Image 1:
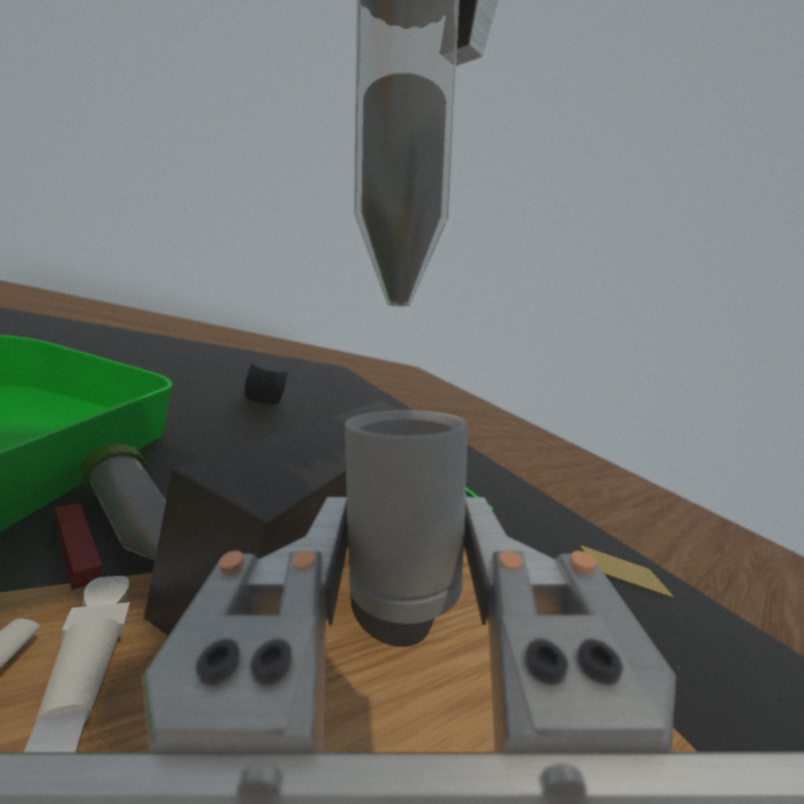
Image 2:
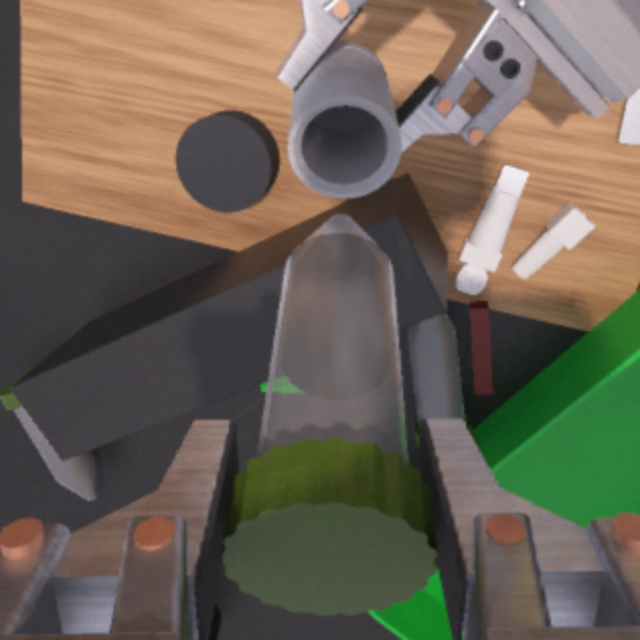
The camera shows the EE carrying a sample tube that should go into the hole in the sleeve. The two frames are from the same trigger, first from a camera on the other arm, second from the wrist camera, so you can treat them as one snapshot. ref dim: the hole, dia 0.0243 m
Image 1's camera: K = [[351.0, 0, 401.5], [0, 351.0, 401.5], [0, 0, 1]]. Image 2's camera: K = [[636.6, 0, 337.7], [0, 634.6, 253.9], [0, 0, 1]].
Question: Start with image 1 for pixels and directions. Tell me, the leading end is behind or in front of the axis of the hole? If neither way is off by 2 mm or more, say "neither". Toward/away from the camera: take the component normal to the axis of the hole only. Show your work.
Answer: Image 1: leading end at x=398, y=304, hole at x=406, y=421
Image 2: leading end at x=340, y=223, hole at x=344, y=149
Let g be the gap along the axis, d the offset away from image 1's camera, and s the offset to the right in image 1
s ≈ -1.9 mm
In image 1 it looks 30.2 mm out along the axis: 0.98 g + 0.22 d = 30.2
In image 2 it looks -2.1 mm across the axis (right is positive): -0.72 d - 0.7 s = -2.1
Solving: g = 29.7 mm, d = 4.8 mm
=> Behind
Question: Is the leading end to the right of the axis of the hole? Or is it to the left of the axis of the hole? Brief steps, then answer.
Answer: Leading end at x=398, y=304, hole at x=406, y=421
Gap along the axis ≈ 29.9 mm
Pushed straight in, it lands at x=398, y=417
Its miss has a component of 7.3 px to the left
Scale that way ≈ 3.76 px/mm
Offset = 7.3 / 3.76 = 1.9 mm
=> Left
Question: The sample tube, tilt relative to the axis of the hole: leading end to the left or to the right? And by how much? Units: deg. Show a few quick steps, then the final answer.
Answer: Leading end at x=398, y=304
50 mm back along its center line: x=405, y=90
If it were straight, that would be at x=398, y=85
The difference has a component of 6.9 px to the right
At about 4.21 px/mm, that's 6.9 / 4.21 = 1.6 mm
Its rear end leans asin(1.6 / 50) = 2° that way, so its leading end points to the left
=> Left, 2°
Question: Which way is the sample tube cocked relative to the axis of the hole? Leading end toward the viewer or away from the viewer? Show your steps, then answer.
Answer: Leading end at x=398, y=304
50 mm back along its center line: x=405, y=90
If it were straight, that would be at x=398, y=85
The difference has a component of 4.1 px away from the viewer
At about 3.03 px/mm, that's 4.1 / 3.03 = 1.4 mm
Its rear end leans asin(1.4 / 50) = 2° that way, so its leading end points toward the viewer
=> Toward
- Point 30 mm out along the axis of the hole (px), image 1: x=406, y=302
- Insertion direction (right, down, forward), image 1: [0.00, 0.99, 0.16]
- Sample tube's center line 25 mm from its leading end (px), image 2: x=338, y=288
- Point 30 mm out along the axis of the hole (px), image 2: x=348, y=207
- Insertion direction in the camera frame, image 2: [-0.02, -0.59, 0.81]
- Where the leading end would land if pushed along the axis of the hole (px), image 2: x=338, y=165
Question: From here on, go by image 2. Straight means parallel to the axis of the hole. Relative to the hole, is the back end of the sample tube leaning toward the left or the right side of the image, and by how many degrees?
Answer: Toward the left side, 2 degrees
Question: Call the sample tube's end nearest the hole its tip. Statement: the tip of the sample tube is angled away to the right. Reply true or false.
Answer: true
